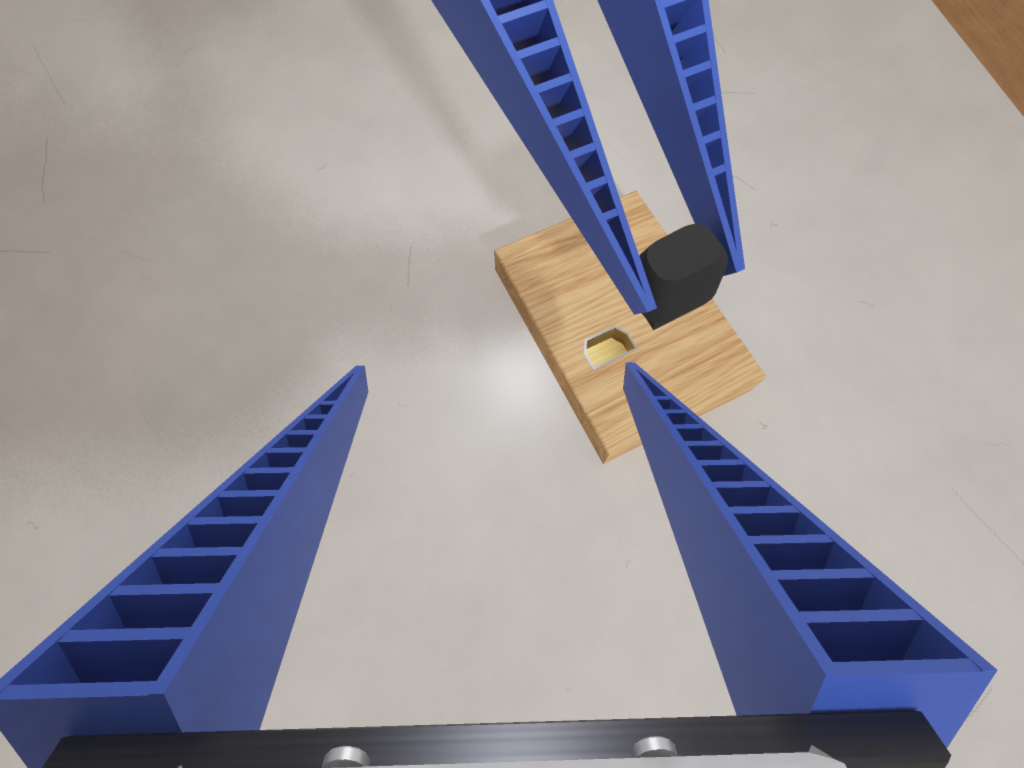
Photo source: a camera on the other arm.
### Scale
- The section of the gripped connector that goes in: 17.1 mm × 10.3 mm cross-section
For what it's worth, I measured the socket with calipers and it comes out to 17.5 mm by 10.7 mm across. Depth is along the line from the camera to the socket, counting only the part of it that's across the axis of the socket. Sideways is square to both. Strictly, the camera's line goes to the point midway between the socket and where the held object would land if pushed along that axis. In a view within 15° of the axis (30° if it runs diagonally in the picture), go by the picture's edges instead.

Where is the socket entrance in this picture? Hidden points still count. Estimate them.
(607, 345)
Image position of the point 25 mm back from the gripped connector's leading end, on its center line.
(681, 260)
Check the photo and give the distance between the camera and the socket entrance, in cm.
21.3 cm
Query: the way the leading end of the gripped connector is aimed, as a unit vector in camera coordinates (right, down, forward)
[0.16, 0.30, 0.94]
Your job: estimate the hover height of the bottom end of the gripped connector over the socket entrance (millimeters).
46.2 mm
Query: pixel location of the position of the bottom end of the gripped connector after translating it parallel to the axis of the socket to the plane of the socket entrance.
(638, 364)
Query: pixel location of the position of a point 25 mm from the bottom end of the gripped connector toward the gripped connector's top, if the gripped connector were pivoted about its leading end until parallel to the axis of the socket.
(695, 255)
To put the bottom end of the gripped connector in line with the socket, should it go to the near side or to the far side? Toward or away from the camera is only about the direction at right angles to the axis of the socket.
Far side
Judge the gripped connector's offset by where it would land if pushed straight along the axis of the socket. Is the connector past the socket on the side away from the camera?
No
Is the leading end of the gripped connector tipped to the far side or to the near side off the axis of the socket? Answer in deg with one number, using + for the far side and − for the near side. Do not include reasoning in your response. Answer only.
6
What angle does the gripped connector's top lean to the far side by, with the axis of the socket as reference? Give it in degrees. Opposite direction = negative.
-6
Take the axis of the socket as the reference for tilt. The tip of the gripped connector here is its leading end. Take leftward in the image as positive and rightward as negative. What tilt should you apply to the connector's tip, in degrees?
6°
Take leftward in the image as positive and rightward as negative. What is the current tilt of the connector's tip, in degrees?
-6°
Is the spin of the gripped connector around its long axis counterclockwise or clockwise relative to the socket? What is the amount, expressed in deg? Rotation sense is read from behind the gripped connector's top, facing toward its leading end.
Clockwise, 1 degree
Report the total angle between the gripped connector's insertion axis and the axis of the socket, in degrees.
9 degrees
